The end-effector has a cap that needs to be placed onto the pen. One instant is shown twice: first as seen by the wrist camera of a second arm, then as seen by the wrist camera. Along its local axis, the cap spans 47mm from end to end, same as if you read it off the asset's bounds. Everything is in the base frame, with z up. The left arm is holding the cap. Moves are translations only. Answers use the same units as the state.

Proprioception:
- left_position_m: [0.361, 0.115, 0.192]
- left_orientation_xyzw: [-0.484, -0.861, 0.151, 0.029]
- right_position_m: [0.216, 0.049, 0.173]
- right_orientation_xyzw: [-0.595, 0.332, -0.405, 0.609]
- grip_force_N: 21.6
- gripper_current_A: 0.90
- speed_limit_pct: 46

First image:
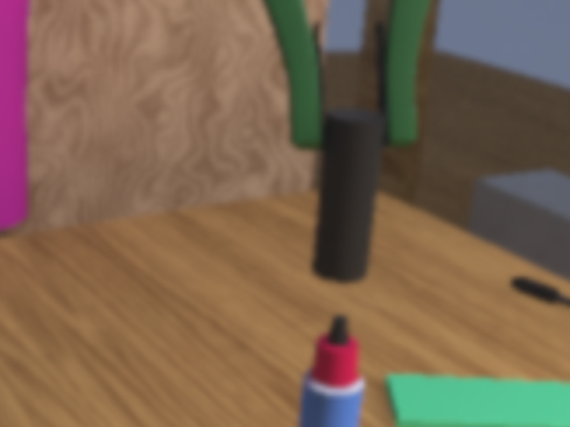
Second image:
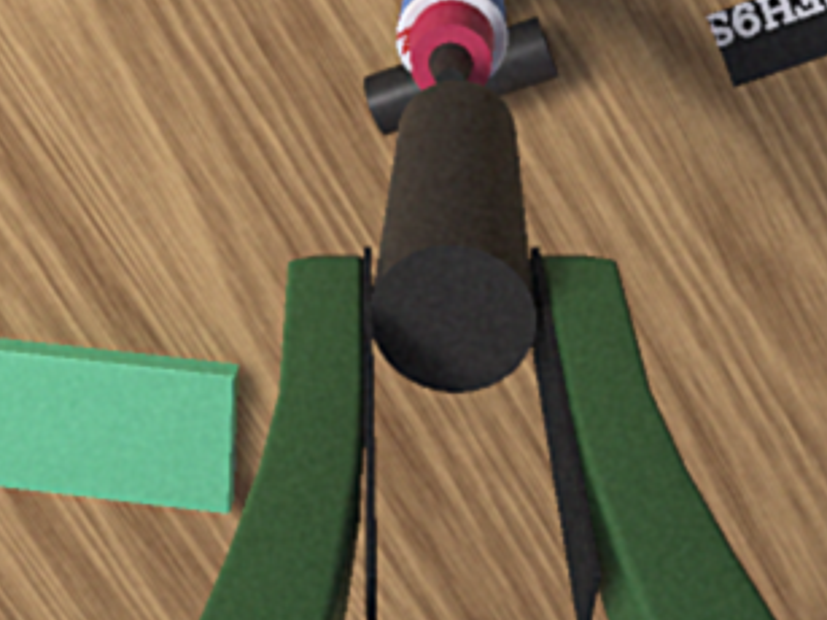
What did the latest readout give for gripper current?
0.90 A
